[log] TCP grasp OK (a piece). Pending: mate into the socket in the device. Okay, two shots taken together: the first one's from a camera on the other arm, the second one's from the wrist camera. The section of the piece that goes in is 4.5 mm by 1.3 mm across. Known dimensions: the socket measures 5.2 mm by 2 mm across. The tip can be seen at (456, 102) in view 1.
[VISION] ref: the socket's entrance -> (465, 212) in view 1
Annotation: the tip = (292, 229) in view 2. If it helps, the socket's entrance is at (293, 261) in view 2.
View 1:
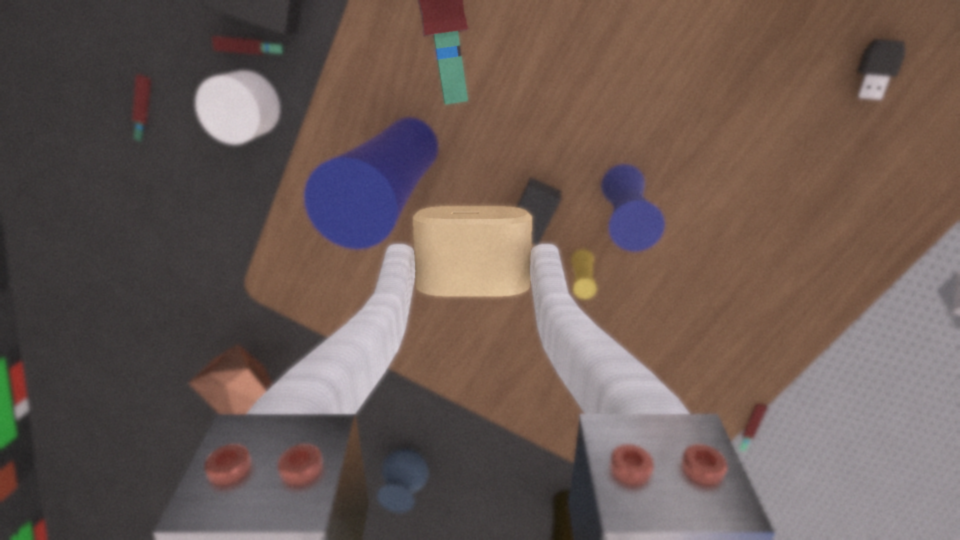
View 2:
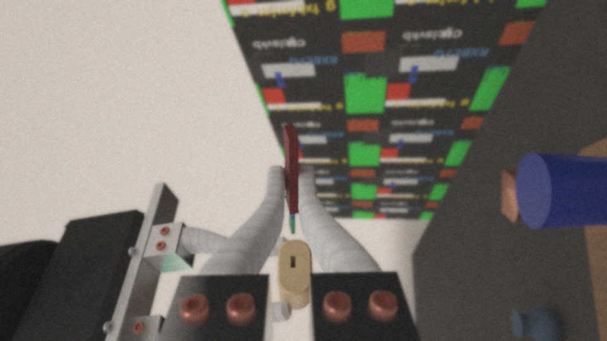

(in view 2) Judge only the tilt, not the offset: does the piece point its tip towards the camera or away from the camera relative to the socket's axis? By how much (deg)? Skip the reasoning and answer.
8° towards
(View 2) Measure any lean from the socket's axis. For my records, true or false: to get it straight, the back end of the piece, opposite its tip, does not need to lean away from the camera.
True
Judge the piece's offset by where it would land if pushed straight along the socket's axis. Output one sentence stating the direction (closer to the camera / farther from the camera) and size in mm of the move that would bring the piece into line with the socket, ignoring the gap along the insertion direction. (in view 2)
Move it 1.5 mm closer to the camera.
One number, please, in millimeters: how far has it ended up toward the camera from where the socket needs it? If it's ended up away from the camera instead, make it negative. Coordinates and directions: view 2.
-1.5 mm
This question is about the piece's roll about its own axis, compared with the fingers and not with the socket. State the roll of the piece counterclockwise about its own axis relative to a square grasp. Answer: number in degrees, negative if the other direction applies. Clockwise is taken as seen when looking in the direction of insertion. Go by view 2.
12
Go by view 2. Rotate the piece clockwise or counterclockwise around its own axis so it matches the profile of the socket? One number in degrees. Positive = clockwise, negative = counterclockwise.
11
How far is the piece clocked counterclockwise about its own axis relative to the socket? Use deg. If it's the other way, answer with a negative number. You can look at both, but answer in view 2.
11
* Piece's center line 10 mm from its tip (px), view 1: (447, 48)
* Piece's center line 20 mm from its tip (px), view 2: (291, 189)
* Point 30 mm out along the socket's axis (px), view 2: (291, 220)
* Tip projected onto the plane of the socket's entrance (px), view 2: (293, 258)
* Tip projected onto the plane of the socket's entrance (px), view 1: (457, 212)
